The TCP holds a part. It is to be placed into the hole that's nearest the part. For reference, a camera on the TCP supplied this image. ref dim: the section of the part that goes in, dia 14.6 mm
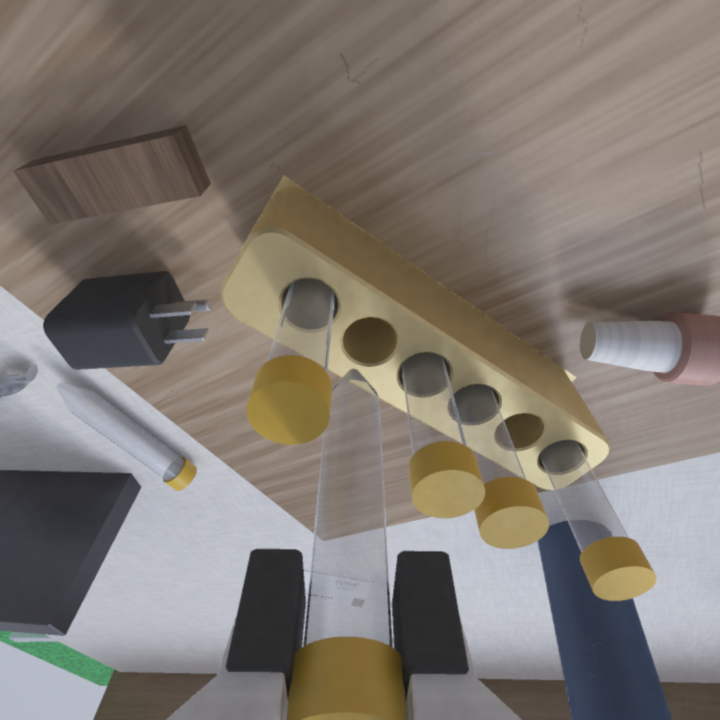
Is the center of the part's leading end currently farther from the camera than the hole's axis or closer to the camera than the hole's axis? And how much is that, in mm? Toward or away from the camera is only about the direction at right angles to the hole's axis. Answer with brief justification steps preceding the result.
Leading end at (353, 373), hole at (369, 342)
Gap along the axis ≈ 10.3 mm
Pushed straight in, it lands at (354, 354)
Its miss has a component of 12.2 px farther from the camera
Scale that way ≈ 2.66 px/mm
Offset = 12.2 / 2.66 = 4.6 mm
=> 4.6 mm farther

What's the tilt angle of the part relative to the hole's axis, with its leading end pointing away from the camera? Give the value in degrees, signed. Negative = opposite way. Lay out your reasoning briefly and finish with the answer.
Leading end at (353, 373)
50 mm back along its center line: (350, 511)
If it were straight, that would be at (350, 511)
The difference has a component of 0.0 px closer to the camera
At about 3.06 px/mm, that's 0.0 / 3.06 = 0.0 mm
Its rear end leans asin(0.0 / 50) = 0° that way
=> 0

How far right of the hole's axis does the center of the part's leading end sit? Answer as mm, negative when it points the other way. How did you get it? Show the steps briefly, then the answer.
Leading end at (353, 373), hole at (369, 342)
Gap along the axis ≈ 10.3 mm
Pushed straight in, it lands at (354, 354)
Its miss has a component of 16.0 px left
Scale that way ≈ 3.16 px/mm
Offset = 16.0 / 3.16 = 5.1 mm
=> -5.1
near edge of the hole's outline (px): (370, 318)
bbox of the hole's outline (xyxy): [342, 318, 397, 364]
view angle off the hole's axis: 32°
